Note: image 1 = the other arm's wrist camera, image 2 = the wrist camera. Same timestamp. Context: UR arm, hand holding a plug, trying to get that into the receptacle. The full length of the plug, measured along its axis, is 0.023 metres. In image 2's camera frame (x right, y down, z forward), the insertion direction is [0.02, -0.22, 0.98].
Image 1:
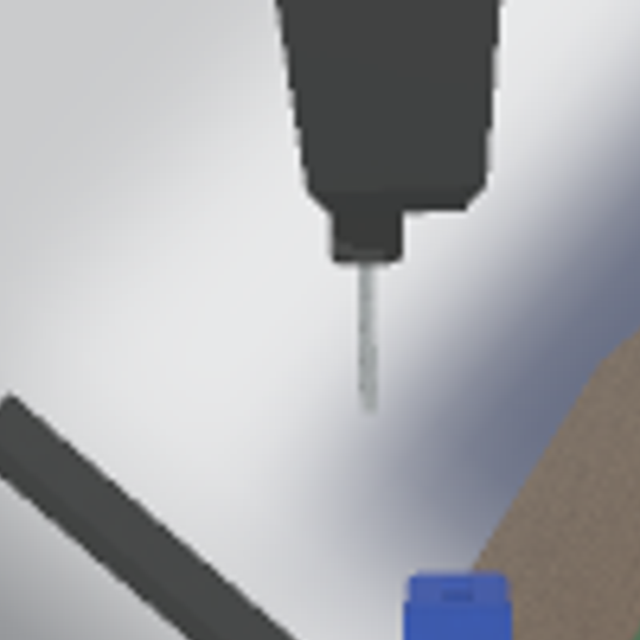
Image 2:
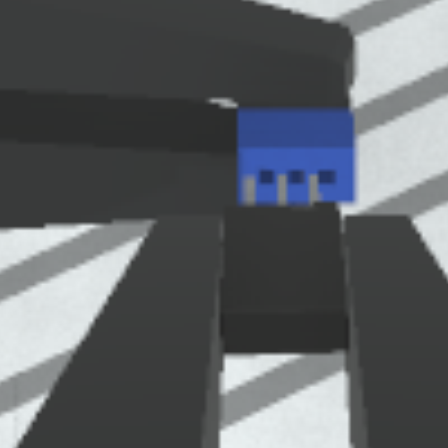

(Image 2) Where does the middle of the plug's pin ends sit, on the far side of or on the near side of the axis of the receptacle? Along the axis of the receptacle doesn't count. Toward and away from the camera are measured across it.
Near side
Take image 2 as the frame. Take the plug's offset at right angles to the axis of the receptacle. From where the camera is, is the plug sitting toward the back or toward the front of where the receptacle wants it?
front
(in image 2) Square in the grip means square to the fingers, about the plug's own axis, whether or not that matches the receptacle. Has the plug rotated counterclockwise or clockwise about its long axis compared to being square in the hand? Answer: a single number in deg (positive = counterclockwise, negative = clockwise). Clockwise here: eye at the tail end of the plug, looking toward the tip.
2
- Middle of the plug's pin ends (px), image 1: (368, 408)
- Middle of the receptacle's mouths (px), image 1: (457, 588)
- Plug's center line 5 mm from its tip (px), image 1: (366, 307)
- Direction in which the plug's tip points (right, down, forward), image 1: [0.01, 1.00, -0.05]
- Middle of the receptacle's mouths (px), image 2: (296, 177)
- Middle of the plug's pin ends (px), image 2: (281, 179)
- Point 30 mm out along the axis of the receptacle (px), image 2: (303, 376)
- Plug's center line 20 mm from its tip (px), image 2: (284, 312)
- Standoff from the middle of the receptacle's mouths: 9.1 mm
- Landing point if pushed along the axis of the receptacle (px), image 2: (280, 131)
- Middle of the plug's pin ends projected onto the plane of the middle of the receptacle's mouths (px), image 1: (370, 594)
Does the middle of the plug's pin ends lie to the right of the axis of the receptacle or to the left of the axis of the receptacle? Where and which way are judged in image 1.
Left
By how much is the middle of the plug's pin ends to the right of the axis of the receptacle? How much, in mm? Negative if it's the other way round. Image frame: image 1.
-4.3
